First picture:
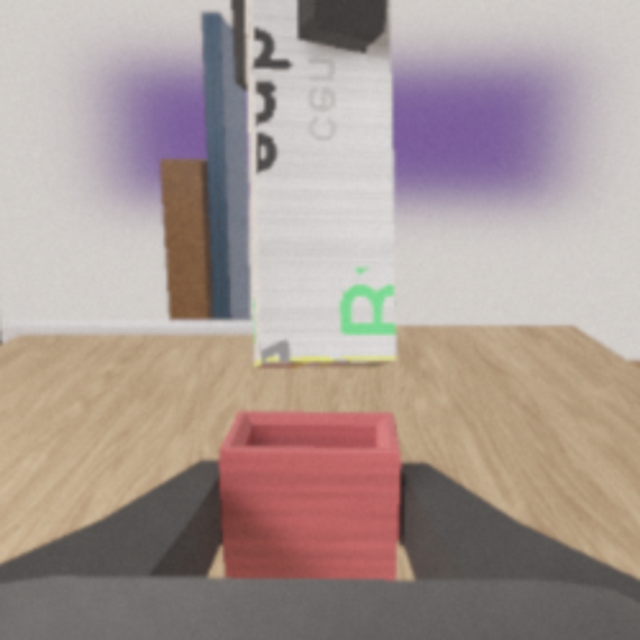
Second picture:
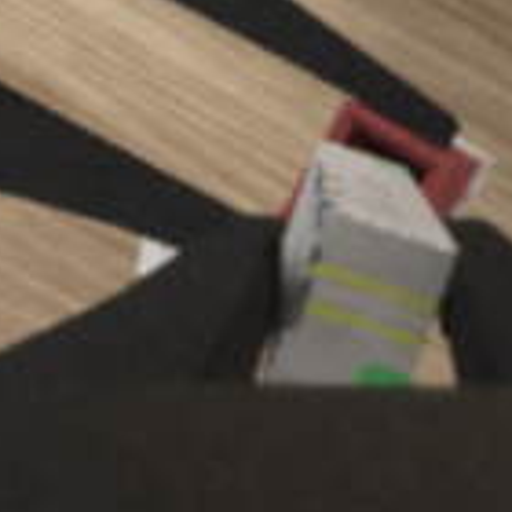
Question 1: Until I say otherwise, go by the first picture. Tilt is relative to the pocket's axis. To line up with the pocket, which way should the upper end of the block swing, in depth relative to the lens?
Toward the lens

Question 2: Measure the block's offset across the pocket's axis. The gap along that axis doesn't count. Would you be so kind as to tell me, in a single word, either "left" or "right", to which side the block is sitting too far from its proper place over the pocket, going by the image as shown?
right

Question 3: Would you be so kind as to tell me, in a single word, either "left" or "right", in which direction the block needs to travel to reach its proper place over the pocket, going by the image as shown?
left

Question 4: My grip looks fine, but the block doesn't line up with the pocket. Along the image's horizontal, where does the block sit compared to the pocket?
To the right of it.
